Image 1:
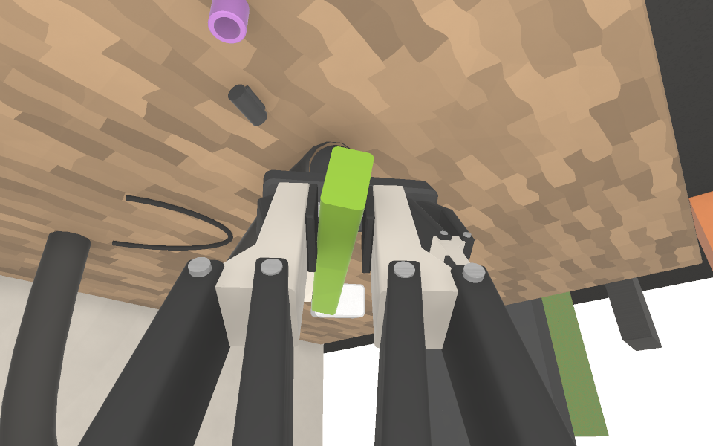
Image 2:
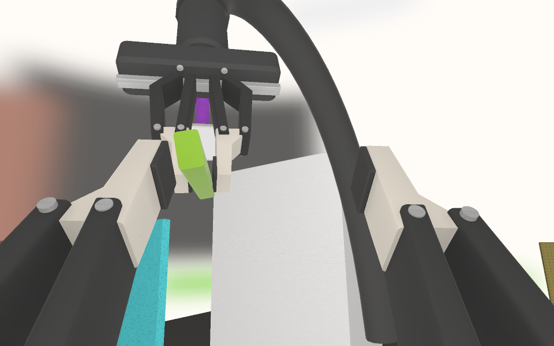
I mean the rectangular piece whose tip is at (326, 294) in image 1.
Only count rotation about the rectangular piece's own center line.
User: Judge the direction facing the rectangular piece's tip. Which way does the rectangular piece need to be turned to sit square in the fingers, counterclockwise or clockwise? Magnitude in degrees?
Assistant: clockwise, 9 degrees
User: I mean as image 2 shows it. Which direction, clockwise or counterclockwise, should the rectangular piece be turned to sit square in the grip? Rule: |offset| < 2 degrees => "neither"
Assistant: clockwise
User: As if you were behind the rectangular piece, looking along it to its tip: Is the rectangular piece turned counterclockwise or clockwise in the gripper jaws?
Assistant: clockwise
